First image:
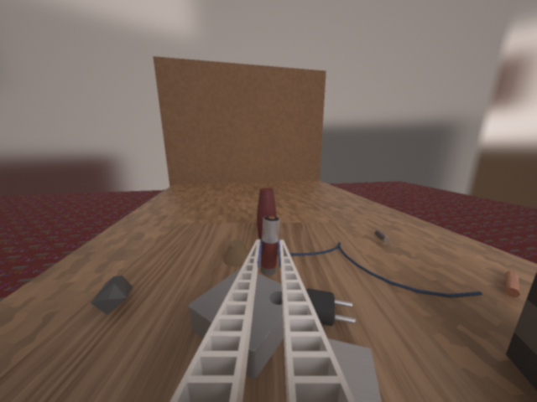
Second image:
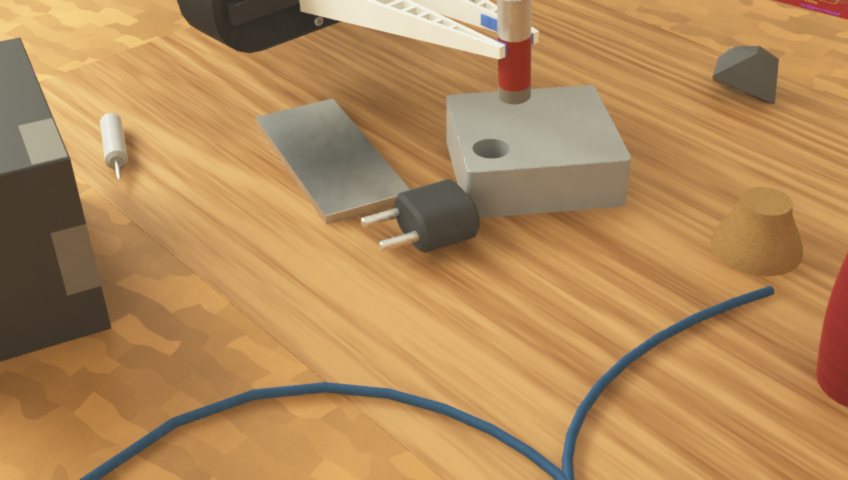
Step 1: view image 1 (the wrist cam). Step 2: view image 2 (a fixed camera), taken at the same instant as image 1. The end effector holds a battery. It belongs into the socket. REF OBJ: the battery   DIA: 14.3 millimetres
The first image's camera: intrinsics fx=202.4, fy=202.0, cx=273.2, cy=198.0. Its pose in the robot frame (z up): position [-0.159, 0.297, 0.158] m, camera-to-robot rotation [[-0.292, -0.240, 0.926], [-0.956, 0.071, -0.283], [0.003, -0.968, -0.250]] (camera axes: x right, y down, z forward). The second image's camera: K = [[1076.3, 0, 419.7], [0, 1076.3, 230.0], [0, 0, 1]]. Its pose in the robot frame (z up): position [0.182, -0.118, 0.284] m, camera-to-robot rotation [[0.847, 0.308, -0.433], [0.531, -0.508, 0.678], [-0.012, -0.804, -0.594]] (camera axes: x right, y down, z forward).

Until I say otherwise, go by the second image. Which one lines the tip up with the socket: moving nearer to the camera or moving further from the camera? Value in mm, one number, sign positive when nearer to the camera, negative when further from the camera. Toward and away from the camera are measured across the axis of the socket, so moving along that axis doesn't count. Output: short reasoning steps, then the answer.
The second image: tip at (514, 96), socket at (491, 148)
The first image: tip at (268, 271), socket at (278, 297)
Let g be the gap along the axis, d the offset away from the second image's camera, and s the offset to the right in the second image
s ≈ 9.5 mm
In the second image it looks 23.1 mm out along the axis: 0.85 g + 0.53 d - 0.01 s = 23.1
In the first image it looks 21.2 mm out along the axis: 0.76 g - 0.47 d + 0.45 s = 21.2
Solving: g = 24.8 mm, d = 4.0 mm
Answer: 4.0
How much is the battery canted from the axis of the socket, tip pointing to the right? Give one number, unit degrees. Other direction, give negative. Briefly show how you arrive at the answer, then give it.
Tip at (514, 96)
30 mm back along its center line: (514, 35)
If it were straight, that would be at (517, 34)
The difference has a component of 2.9 px to the left
At about 2.37 px/mm, that's 2.9 / 2.37 = 1.2 mm
Its tail end leans asin(1.2 / 30) = 2° that way, so its tip points to the right
Answer: 2
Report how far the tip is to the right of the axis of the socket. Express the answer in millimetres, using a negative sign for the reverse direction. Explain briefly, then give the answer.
Tip at (514, 96), socket at (491, 148)
Gap along the axis ≈ 24.8 mm
Pushed straight in, it lands at (512, 144)
Its miss has a component of 21.0 px to the right
Scale that way ≈ 2.22 px/mm
Offset = 21.0 / 2.22 = 9.5 mm
Answer: 9.5
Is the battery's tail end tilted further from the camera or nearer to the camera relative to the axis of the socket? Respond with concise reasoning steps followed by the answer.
Tip at (514, 96)
30 mm back along its center line: (514, 35)
If it were straight, that would be at (517, 34)
The difference has a component of 1.5 px nearer to the camera
At about 1.06 px/mm, that's 1.5 / 1.06 = 1.4 mm
Its tail end leans asin(1.4 / 30) = 3° that way, so its tip points further from the camera
Answer: Nearer
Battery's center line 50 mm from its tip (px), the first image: (271, 218)
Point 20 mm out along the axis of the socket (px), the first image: (278, 278)
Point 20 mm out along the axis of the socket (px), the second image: (492, 109)
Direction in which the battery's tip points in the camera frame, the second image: [0.06, 0.78, 0.63]
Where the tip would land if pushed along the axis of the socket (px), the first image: (268, 294)
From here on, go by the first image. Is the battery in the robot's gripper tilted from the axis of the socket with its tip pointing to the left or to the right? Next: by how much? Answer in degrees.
Left, 4 degrees
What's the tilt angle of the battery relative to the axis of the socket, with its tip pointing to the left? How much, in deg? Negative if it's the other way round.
4
